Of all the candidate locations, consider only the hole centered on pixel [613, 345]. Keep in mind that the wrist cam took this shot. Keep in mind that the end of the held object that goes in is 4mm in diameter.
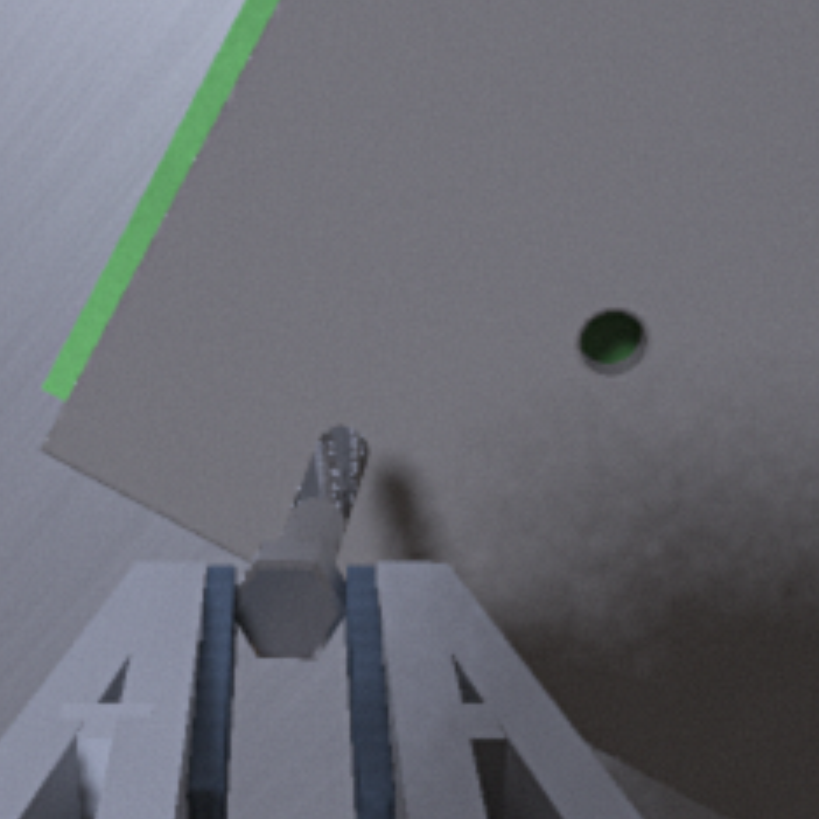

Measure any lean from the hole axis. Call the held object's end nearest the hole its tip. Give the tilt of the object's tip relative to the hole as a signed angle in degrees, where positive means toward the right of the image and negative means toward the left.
+4°
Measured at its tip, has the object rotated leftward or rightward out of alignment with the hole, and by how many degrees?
Rightward, 4°
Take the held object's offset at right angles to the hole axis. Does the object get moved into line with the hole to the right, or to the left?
right
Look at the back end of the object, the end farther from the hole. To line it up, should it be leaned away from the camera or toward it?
Away
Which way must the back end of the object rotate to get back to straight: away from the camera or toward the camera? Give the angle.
Away from the camera, 3°
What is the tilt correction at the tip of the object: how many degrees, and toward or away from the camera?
3° toward the camera
